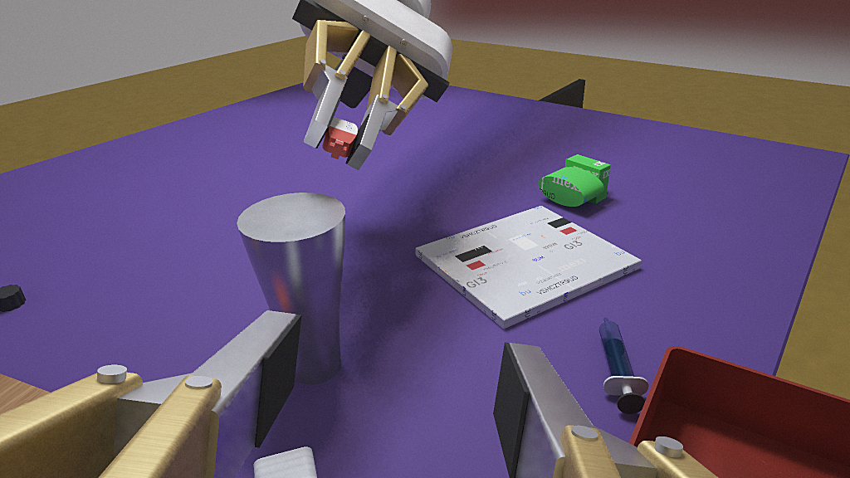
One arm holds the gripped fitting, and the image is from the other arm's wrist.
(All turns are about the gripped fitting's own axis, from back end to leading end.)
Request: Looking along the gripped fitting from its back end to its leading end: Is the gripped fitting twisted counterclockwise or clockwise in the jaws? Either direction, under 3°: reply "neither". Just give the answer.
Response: clockwise
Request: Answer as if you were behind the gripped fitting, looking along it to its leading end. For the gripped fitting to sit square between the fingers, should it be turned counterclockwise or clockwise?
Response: counterclockwise
